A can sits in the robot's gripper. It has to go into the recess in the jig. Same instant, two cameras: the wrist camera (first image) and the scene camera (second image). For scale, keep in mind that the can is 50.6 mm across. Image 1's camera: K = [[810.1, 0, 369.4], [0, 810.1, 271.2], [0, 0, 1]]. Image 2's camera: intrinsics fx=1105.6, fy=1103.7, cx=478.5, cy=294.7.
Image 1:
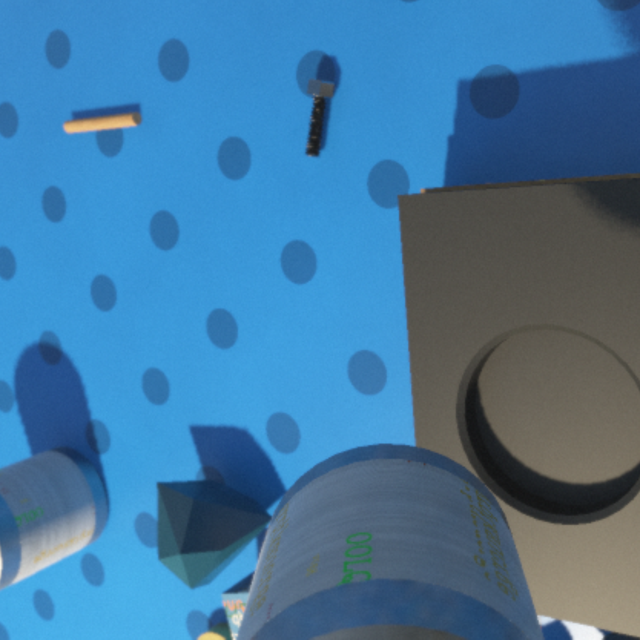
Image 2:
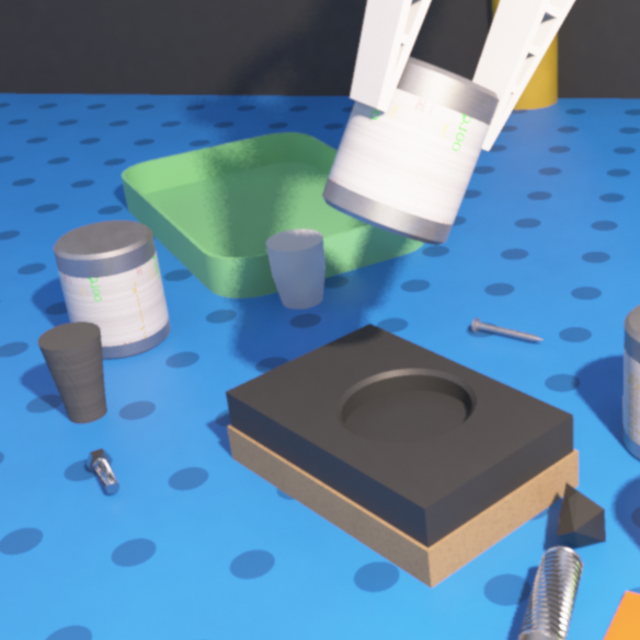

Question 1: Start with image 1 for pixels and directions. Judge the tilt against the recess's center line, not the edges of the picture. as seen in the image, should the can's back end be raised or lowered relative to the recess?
it should be raised.

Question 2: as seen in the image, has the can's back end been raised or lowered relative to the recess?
it's been lowered.

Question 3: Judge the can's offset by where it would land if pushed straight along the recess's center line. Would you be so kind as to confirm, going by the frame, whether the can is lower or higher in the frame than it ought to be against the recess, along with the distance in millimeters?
Lower, 3.2 mm

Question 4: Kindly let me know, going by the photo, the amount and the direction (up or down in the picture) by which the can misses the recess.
Down, 3.2 mm

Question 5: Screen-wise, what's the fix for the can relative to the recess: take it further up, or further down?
Take it further up on the screen.

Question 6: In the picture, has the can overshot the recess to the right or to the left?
It has overshot to the left.

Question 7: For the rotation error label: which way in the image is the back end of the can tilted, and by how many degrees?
Right, 30°

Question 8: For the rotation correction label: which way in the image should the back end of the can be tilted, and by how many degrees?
Left, 30°

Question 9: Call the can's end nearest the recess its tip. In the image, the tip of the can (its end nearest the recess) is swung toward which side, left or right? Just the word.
left
